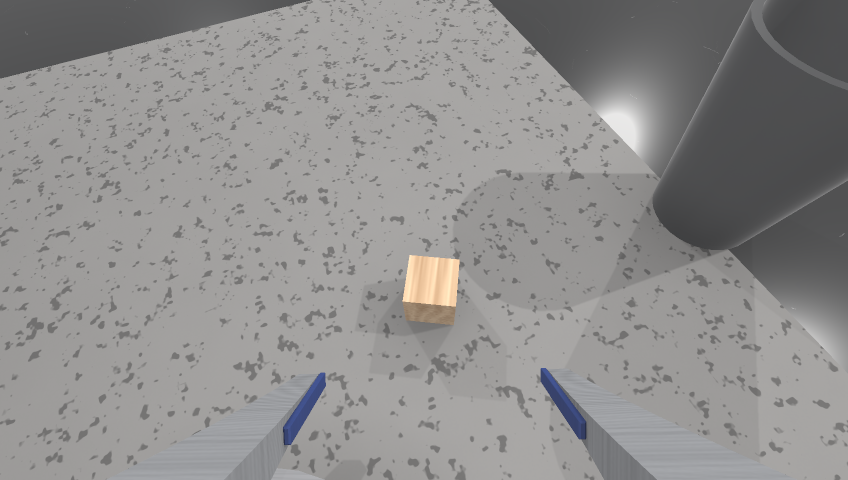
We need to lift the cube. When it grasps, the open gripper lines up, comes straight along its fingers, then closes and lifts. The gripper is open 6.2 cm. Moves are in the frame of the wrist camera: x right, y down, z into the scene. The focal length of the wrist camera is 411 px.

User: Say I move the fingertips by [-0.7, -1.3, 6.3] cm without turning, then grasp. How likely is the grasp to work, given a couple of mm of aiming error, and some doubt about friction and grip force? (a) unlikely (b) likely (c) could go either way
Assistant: c

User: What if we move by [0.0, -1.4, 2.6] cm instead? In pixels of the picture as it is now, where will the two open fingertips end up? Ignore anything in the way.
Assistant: [343, 315] and [519, 311]

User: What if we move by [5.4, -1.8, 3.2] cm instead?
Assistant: [493, 300] and [663, 296]

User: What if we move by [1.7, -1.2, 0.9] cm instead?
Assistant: [385, 331] and [584, 326]
